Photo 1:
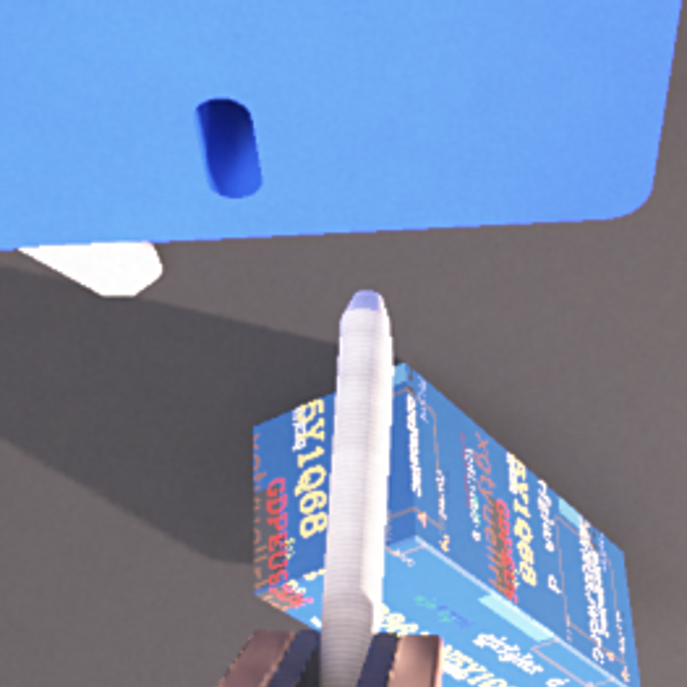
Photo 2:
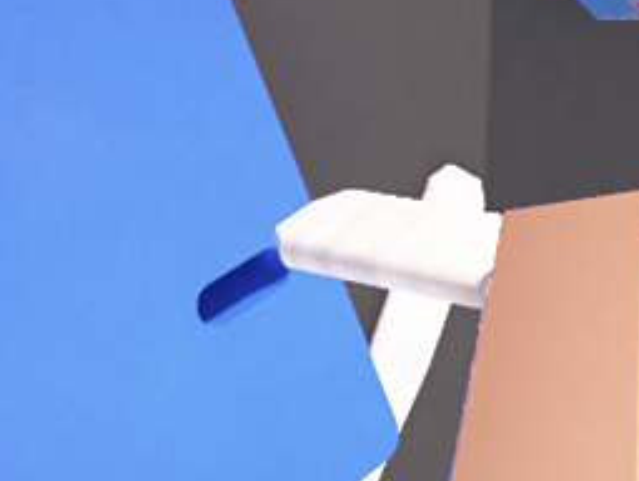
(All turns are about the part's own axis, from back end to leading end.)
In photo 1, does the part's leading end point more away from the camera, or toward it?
away

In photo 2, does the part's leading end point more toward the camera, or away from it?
away
